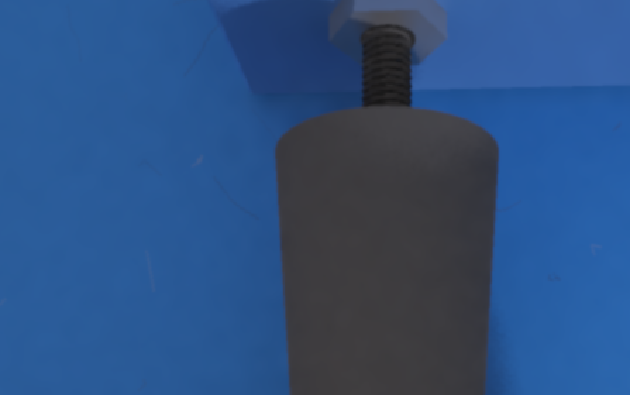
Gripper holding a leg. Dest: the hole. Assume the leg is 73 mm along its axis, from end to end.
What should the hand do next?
It's lined up and straight, so guide it straight in.
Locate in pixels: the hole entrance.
[387, 40]
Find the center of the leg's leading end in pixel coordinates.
[386, 40]
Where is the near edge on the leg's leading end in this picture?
[386, 26]
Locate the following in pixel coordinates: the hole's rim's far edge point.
[387, 54]
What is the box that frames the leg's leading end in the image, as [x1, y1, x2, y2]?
[362, 26, 410, 53]
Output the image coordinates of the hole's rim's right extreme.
[416, 39]
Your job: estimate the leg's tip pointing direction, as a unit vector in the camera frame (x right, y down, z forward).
[0.00, -0.99, 0.12]
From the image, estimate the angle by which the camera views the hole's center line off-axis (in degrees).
60.2 degrees
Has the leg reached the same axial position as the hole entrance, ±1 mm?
yes
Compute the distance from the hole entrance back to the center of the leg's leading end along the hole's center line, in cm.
0.02 cm
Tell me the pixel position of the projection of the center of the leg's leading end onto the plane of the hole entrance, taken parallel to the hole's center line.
[386, 39]
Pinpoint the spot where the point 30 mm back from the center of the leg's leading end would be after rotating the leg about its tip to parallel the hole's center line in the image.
[386, 287]
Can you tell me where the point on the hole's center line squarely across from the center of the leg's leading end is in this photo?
[387, 41]
